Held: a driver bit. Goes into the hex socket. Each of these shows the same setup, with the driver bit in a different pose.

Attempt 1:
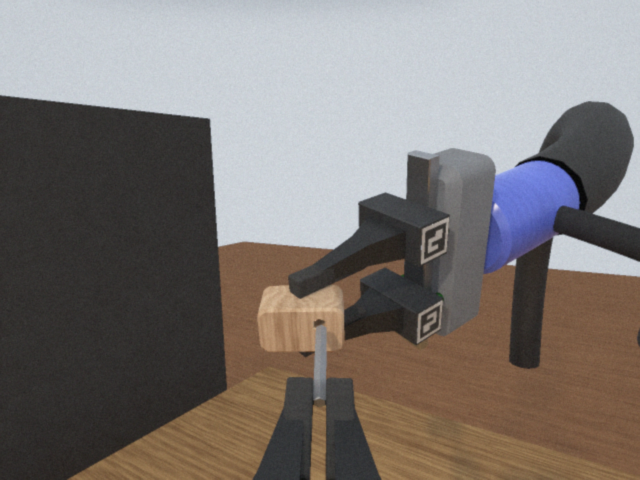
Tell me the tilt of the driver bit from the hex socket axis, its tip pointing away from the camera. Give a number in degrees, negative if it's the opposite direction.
-2

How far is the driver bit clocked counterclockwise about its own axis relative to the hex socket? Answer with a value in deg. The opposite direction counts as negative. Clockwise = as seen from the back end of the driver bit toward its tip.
-2

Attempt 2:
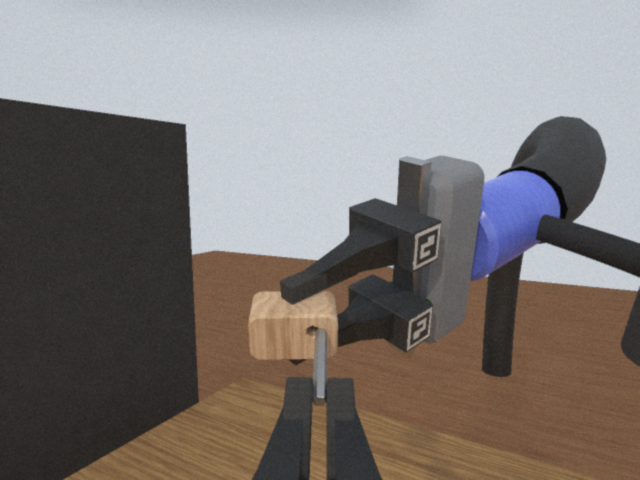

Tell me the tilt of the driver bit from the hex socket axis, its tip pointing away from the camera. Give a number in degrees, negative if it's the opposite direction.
0

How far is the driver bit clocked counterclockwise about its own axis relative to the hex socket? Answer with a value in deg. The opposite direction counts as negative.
+20

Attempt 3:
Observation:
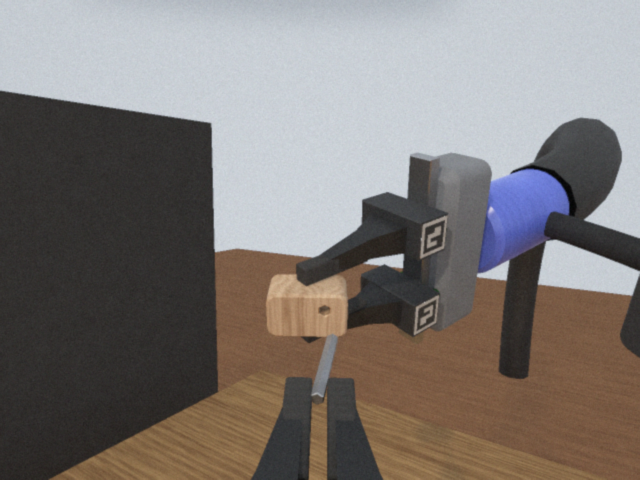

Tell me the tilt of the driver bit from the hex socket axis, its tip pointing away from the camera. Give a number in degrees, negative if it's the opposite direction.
+6

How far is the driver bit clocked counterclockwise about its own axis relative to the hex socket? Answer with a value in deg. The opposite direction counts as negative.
0

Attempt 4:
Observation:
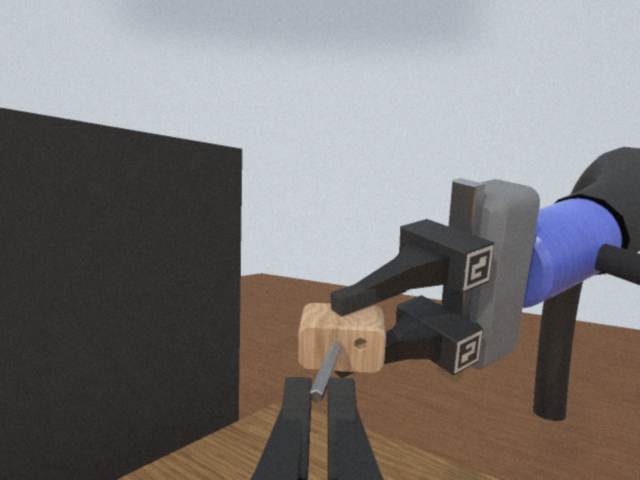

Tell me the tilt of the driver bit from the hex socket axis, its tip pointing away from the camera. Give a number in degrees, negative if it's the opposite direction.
+8

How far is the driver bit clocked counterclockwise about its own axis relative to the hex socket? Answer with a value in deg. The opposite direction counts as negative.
0

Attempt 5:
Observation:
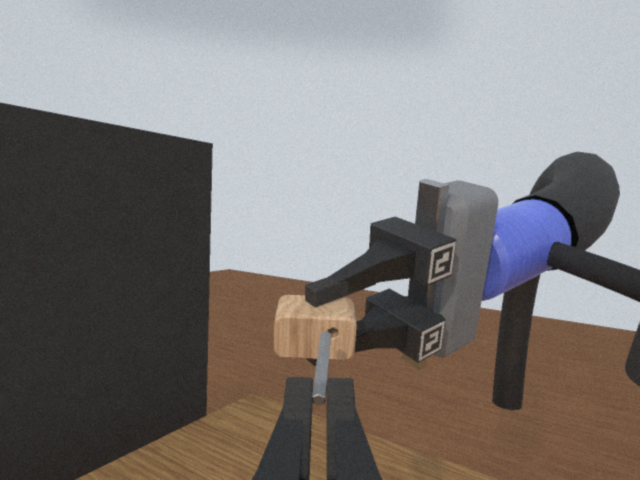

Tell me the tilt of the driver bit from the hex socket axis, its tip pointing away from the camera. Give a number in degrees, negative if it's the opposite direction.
0

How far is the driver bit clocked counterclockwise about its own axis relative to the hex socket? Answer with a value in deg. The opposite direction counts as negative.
+2

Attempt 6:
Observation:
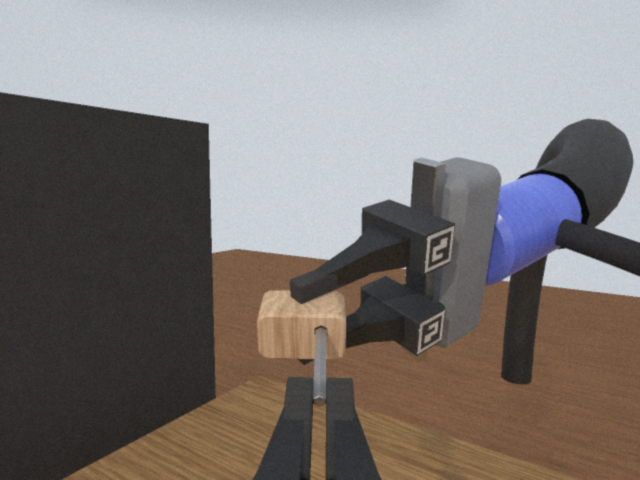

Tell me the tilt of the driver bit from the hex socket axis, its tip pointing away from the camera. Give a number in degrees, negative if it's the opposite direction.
0

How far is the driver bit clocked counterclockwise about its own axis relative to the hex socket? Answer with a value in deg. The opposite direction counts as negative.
0

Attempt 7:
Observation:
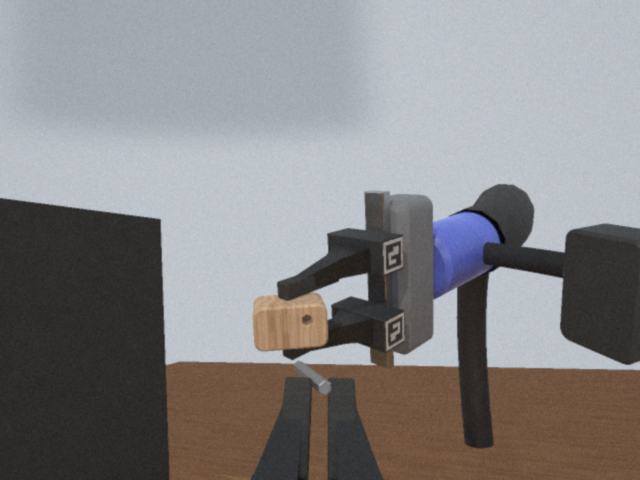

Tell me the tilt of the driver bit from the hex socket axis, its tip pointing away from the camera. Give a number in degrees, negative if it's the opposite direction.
+13

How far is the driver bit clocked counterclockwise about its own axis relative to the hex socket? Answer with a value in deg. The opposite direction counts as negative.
+2

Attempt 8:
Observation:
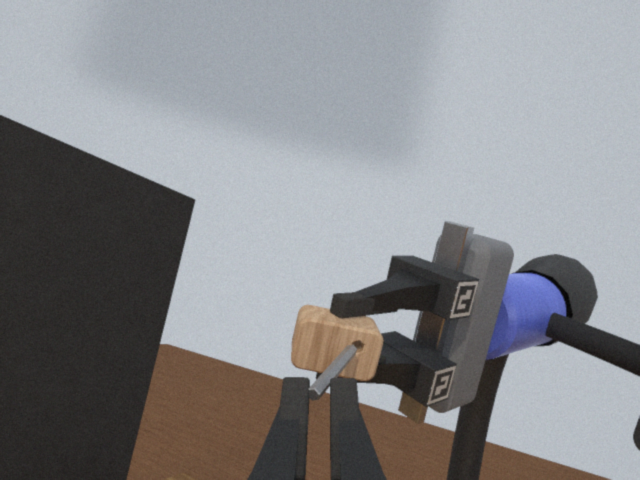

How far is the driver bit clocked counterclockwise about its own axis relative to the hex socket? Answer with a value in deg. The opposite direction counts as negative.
-1
